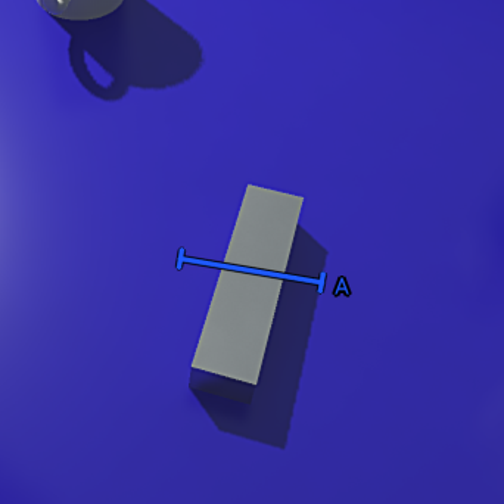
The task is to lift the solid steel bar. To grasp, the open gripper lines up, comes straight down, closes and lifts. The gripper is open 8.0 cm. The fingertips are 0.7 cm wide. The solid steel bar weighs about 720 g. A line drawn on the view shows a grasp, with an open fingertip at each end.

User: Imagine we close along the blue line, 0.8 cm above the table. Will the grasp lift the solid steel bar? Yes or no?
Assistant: Yes
